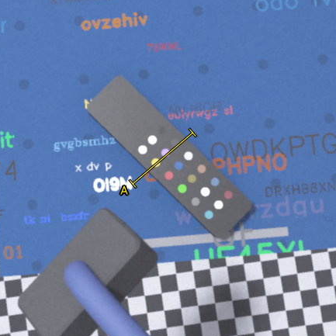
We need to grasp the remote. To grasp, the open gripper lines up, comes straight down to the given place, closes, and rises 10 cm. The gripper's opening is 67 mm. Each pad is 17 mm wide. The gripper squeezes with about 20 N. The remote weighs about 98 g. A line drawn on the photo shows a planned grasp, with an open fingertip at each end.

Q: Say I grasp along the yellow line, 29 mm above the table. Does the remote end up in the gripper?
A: No
